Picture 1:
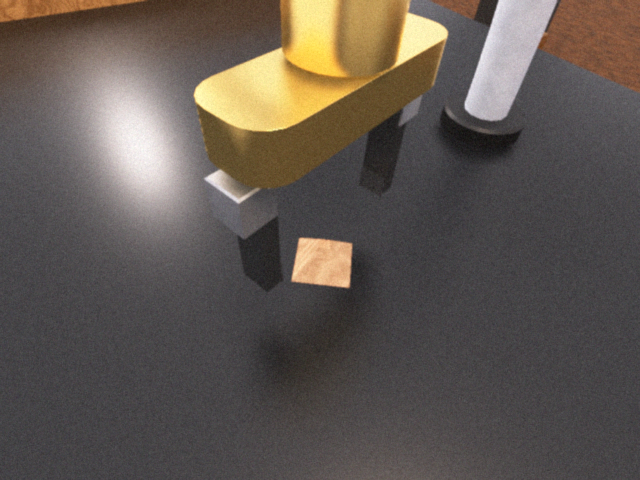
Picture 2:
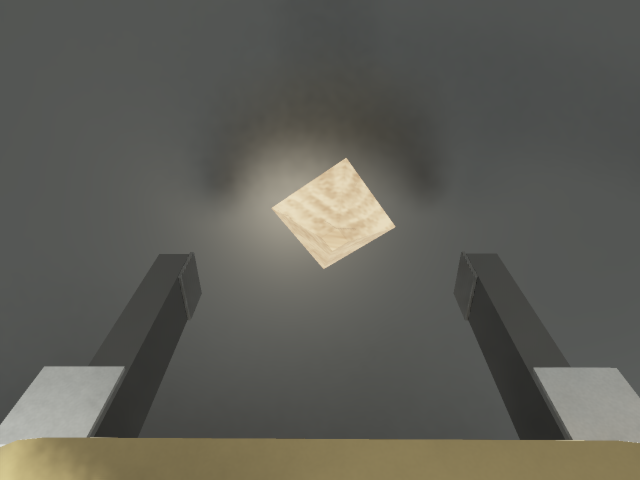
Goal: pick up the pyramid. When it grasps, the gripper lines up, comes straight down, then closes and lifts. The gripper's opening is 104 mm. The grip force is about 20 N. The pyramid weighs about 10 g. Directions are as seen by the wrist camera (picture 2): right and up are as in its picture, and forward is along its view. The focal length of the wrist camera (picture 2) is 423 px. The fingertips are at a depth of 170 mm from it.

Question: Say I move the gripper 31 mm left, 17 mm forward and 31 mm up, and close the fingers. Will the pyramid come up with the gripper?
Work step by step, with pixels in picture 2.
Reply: Open fingertips: [138, 200] and [373, 199]
Their height above the table: 14 mm
Way in: clear.
The fingers overlap it by 7 mm from their tips.
They meet a corner or a slope.
That's too steep for friction to hold.
Answer: No

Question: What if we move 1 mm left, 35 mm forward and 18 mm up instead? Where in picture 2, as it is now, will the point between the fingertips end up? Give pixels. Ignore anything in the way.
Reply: [323, 230]

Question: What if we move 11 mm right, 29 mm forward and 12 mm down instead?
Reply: [348, 294]

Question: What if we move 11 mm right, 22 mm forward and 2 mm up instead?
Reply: [349, 264]
